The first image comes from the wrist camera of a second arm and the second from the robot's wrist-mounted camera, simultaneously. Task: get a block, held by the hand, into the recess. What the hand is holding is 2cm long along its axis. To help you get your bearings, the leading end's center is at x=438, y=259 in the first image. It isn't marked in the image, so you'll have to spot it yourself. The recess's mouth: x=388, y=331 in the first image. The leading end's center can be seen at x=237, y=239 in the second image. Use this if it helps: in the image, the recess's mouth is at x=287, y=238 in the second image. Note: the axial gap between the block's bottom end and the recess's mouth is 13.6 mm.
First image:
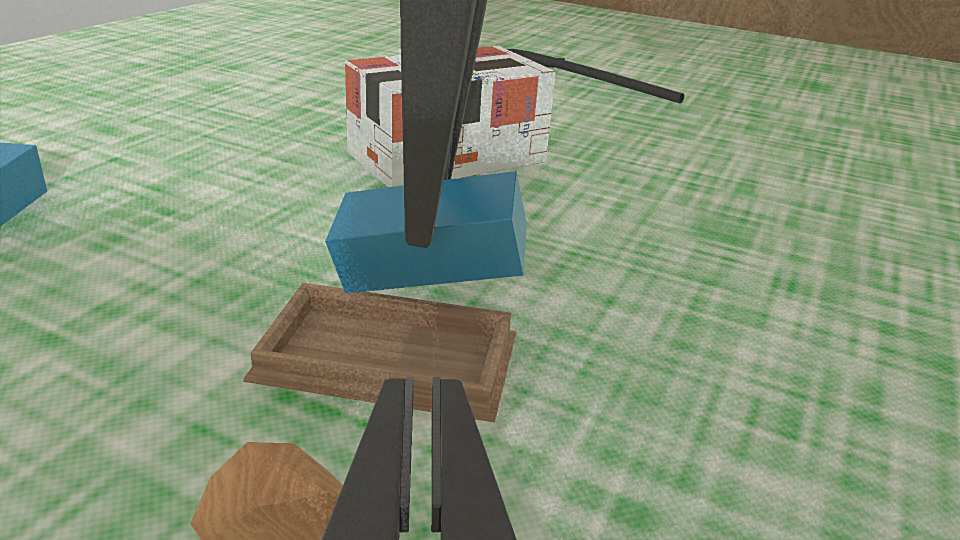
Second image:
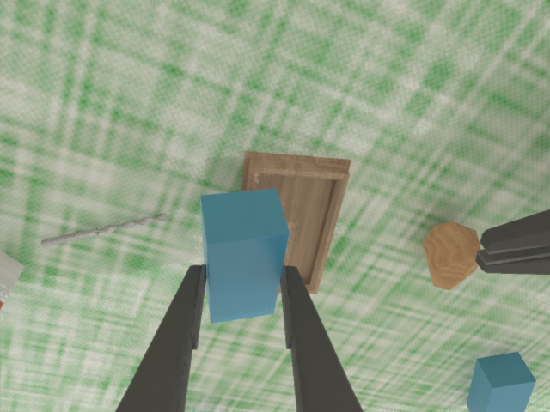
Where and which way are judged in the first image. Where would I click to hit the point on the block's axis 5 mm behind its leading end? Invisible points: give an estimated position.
x=434, y=246

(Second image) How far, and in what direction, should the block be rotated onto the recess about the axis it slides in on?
4 degrees clockwise

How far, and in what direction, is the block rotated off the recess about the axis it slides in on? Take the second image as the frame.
4 degrees counterclockwise

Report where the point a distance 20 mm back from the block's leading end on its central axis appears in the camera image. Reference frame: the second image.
x=245, y=283

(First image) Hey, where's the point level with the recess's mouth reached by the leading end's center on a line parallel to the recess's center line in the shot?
x=436, y=296

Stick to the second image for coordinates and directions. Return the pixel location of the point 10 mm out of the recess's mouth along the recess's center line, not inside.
x=290, y=253

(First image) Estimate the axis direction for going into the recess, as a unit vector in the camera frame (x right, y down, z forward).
[-0.06, 0.86, 0.50]

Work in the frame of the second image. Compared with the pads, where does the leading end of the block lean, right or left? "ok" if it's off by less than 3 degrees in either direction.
left

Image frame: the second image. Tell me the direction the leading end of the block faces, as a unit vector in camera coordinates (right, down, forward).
[-0.21, -0.75, 0.63]

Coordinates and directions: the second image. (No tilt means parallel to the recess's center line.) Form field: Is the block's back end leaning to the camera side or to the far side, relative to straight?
The back end leans 15° to the far side.

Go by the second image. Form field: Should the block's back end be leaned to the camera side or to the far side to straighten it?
The back end should be leaned 15° to the camera side.

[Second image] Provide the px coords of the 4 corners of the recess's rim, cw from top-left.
x=259, y=177, x=337, y=182, x=310, y=288, x=245, y=285

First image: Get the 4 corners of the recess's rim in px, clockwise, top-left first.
x=310, y=290, x=496, y=317, x=478, y=379, x=269, y=346

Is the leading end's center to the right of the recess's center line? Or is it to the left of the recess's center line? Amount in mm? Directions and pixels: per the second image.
left, 20.6 mm

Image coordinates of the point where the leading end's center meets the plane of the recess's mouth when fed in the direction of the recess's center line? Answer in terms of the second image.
x=236, y=217

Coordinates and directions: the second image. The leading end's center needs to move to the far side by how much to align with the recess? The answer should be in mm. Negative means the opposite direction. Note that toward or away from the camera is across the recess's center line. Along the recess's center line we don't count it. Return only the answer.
+13.8

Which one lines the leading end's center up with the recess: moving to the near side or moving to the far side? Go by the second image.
far side

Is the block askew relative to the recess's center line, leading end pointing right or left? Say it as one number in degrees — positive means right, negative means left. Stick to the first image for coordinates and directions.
+15

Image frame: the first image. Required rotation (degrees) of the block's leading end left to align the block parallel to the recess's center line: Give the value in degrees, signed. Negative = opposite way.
+15

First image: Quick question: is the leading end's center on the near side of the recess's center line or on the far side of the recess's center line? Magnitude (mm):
far side, 20.0 mm

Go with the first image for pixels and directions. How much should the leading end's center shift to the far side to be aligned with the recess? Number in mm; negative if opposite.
-20.0

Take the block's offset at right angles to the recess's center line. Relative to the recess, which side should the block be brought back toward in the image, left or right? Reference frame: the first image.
Left
